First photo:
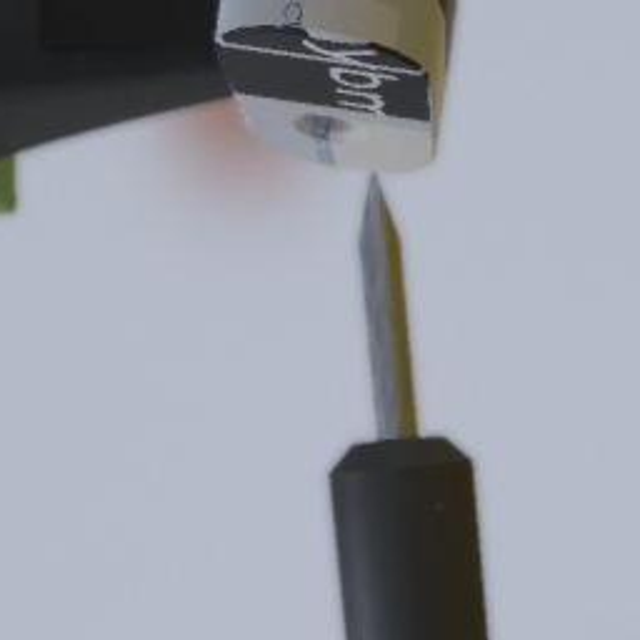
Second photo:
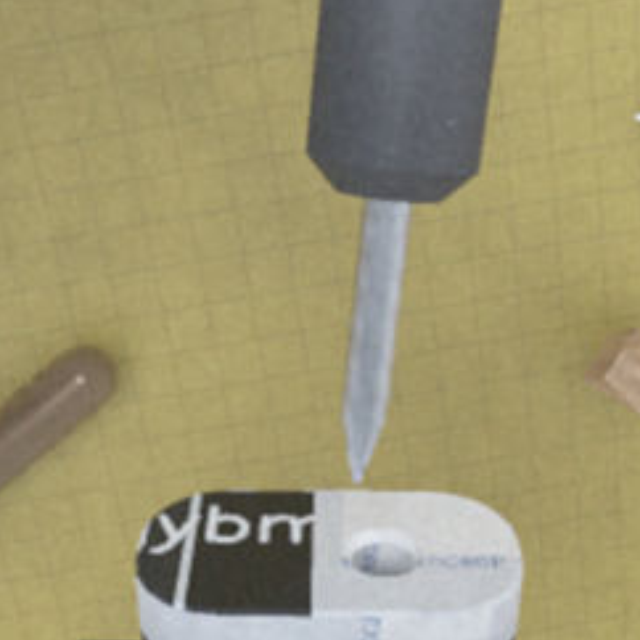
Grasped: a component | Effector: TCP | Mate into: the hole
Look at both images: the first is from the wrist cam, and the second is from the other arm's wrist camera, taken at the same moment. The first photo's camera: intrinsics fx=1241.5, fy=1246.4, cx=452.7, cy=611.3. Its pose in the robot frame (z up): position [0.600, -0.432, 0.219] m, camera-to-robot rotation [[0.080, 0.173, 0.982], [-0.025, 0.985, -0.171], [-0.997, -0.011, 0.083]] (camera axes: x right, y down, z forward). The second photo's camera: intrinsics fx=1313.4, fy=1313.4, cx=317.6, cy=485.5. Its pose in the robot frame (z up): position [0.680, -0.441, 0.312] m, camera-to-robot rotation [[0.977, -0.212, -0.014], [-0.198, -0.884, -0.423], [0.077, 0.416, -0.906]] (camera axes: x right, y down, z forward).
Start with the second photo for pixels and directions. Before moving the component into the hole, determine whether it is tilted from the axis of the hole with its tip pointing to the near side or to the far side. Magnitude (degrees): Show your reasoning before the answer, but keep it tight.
If it were straight, the component would be seen about 58° from end-on
It's seen about 71° from end-on
Its tail end leans 71 - 58 = 13° to the far side, so its tip points to the near side
So: 13° to the near side

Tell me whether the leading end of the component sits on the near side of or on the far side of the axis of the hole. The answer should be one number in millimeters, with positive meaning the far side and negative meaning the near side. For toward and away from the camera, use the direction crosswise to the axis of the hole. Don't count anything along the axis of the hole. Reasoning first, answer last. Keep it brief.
The second photo: tip at [356, 482], hole at [383, 552]
The first photo: tip at [372, 172], hole at [330, 129]
Let g be the gap along the axis, d the offset away from the second photo's camera, and s the offset to the right in the second photo
s ≈ -1.9 mm
In the second photo it looks 4.6 mm out along the axis: 0.82 g + 0.58 d + 0.01 s = 4.6
In the first photo it looks 3.4 mm across the axis (right is positive): 0.99 d + 0.1 s = 3.4
Solving: g = 3.1 mm, d = 3.6 mm
So: 3.6

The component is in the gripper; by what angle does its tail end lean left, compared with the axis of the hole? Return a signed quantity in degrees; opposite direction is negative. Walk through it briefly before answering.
Tip at [356, 482]
20 mm back along its center line: [390, 178]
If it were straight, that would be at [363, 194]
The difference has a component of 26.8 px right
At about 16.57 px/mm, that's 26.8 / 16.57 = 1.6 mm
Its tail end leans asin(1.6 / 20) = 5° that way, so its tip points left
So: -5
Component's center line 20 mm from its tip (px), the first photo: [399, 453]
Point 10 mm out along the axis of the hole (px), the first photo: [311, 267]
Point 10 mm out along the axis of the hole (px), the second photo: [388, 420]
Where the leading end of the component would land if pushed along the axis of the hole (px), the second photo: [355, 521]
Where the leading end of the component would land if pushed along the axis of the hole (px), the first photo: [379, 128]

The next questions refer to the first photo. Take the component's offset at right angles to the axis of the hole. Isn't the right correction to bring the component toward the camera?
No

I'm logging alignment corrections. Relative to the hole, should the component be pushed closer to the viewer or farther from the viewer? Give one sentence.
It should be pushed farther from the viewer.
